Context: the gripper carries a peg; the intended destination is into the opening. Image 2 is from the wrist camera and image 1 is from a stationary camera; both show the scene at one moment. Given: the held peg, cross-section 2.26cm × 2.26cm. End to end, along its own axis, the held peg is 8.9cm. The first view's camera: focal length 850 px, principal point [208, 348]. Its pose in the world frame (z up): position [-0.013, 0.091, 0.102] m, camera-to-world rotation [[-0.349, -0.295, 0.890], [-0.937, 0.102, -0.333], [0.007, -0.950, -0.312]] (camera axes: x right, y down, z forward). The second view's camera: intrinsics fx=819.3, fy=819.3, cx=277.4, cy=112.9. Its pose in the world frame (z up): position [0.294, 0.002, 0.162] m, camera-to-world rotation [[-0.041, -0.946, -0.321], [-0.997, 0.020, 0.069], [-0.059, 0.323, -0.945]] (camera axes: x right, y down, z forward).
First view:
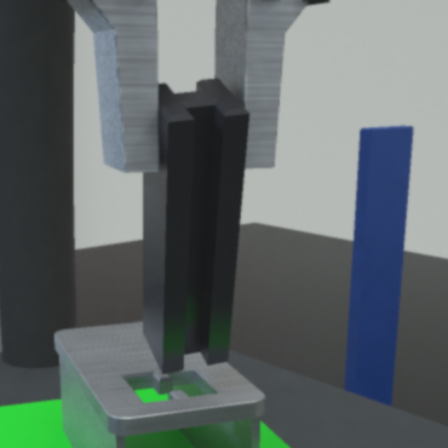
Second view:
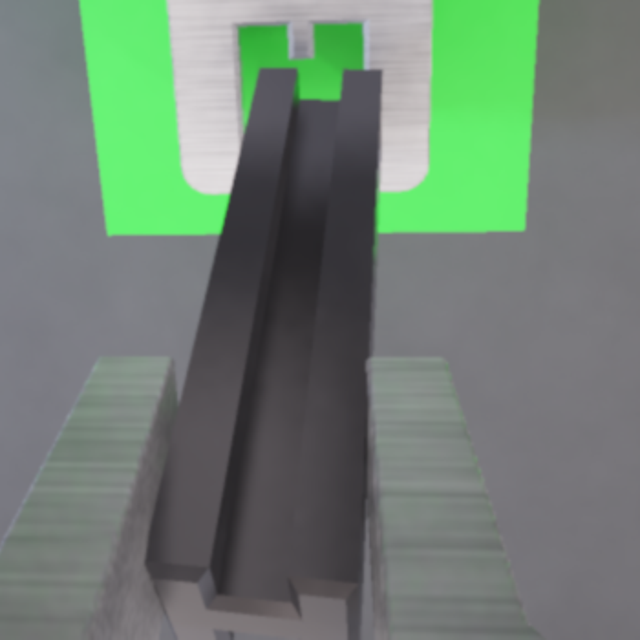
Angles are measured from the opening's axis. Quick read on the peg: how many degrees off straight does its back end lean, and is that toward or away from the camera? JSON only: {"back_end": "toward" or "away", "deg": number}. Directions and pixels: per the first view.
{"back_end": "toward", "deg": 22}

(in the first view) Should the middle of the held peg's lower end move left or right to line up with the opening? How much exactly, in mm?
Left, 4.6 mm

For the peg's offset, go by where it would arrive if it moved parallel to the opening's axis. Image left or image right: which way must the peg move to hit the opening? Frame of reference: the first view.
Image left

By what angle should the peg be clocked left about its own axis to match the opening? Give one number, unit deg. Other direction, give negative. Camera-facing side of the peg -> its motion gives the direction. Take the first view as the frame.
0
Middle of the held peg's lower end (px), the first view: [184, 349]
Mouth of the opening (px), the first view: [170, 383]
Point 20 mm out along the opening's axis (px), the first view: [170, 327]
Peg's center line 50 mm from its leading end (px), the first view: [190, 220]
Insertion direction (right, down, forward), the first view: [-0.01, 0.95, 0.31]
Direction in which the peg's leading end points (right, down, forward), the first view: [-0.05, 0.77, 0.64]
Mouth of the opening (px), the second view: [302, 86]
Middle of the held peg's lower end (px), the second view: [323, 111]
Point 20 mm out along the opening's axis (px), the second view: [298, 118]
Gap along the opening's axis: 12.2 mm
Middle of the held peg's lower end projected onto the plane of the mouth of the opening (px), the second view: [323, 92]
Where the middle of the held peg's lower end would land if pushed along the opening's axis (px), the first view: [184, 383]

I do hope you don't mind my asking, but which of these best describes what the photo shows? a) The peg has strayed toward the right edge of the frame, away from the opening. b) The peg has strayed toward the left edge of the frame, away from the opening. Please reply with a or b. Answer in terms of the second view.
a

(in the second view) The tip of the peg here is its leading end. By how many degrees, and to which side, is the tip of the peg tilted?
3° to the right
